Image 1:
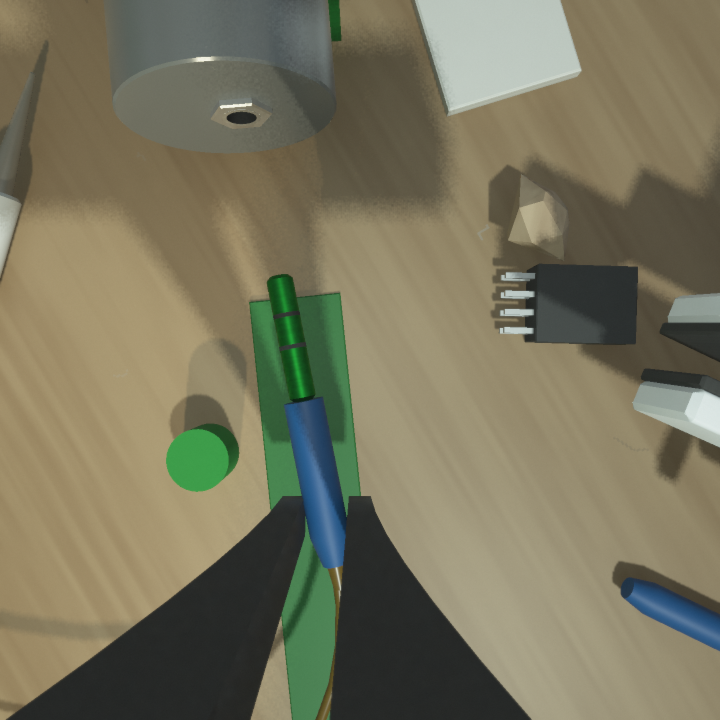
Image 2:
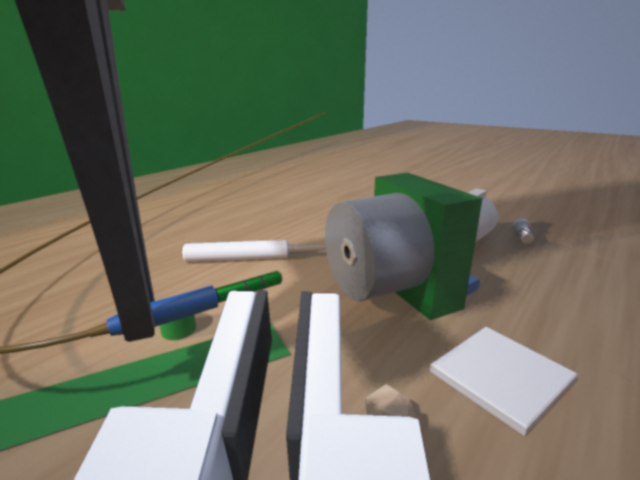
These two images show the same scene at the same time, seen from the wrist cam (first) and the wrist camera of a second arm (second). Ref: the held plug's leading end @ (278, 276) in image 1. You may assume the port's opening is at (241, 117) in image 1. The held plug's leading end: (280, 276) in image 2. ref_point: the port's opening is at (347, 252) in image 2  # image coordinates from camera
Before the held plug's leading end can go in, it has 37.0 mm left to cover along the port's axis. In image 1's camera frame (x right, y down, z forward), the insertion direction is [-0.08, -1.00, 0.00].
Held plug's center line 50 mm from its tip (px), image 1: (319, 483)
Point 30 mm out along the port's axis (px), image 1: (252, 246)
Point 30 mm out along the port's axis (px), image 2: (290, 264)
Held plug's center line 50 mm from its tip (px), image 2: (163, 311)
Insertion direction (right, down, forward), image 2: [0.90, -0.18, 0.39]
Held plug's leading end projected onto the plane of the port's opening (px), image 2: (352, 260)
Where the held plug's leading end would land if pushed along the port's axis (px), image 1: (265, 119)

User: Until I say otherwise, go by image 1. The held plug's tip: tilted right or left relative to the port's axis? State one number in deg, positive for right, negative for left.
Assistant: -6.2

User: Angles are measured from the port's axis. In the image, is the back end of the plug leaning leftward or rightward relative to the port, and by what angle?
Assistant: Rightward, 6.2°

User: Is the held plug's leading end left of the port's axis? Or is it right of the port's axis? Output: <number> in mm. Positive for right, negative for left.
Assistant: +5.5

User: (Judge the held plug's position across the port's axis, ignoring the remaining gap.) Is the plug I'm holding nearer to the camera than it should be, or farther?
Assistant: It's farther than it should be.

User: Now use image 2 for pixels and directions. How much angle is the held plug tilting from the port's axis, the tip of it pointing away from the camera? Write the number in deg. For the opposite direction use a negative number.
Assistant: +5.4
